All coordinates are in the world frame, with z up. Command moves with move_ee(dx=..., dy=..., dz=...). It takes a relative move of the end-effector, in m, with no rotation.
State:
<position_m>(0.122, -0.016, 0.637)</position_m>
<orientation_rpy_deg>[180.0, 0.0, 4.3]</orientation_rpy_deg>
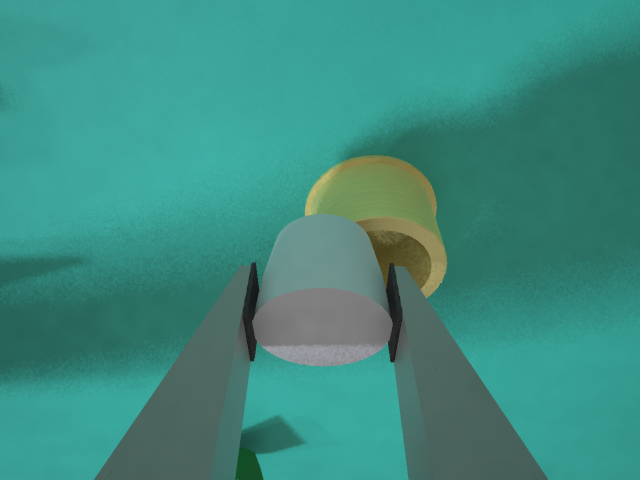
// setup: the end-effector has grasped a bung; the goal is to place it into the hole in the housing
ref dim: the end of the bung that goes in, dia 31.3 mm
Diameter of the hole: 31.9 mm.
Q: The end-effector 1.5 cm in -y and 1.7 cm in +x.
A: move_ee(dx=0.017, dy=-0.015, dz=0.000)

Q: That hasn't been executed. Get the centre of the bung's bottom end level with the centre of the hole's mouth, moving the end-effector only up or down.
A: move_ee(dx=0.000, dy=0.000, dz=-0.003)
